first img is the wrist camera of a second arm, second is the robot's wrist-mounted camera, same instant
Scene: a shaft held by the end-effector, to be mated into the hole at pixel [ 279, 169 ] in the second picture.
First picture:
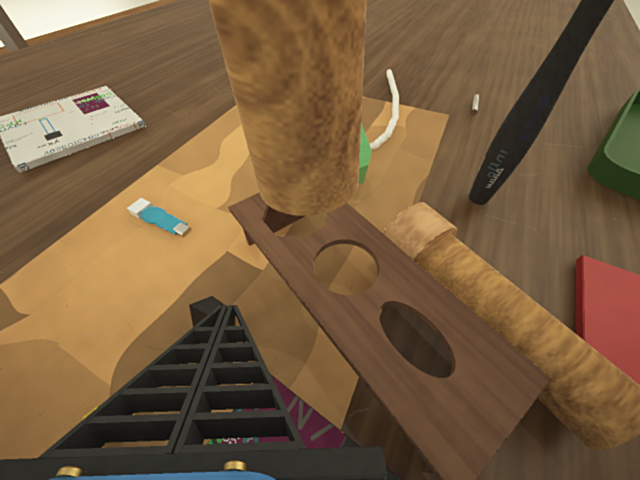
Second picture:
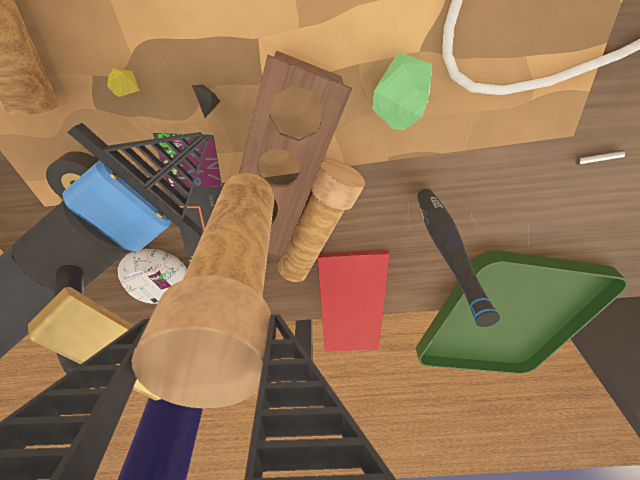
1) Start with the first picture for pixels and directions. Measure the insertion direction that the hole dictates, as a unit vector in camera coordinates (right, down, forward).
[-0.01, 0.62, 0.78]

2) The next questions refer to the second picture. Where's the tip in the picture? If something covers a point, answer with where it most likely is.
(248, 197)

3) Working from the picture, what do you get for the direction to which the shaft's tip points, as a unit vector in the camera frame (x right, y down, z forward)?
[-0.06, -0.55, 0.83]

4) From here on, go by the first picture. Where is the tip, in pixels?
(308, 182)

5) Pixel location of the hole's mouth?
(346, 265)

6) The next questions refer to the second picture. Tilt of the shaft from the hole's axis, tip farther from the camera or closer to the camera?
farther

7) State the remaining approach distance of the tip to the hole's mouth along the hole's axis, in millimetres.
54.1 mm

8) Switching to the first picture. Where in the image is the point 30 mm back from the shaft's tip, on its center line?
(296, 72)

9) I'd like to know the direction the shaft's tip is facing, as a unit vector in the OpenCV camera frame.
[0.06, 0.68, 0.73]

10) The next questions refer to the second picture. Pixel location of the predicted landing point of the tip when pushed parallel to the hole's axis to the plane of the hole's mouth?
(259, 156)

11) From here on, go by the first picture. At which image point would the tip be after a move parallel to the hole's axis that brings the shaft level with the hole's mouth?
(311, 275)

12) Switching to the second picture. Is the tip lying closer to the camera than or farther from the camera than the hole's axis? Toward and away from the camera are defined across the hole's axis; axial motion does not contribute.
closer

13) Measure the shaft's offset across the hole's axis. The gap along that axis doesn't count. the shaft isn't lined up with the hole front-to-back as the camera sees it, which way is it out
forward, toward the camera

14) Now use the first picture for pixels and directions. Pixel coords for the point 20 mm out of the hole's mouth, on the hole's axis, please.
(349, 238)

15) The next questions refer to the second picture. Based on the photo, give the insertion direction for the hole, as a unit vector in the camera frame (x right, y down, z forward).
[-0.02, -0.64, 0.77]

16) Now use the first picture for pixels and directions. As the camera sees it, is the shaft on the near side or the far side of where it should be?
the near side
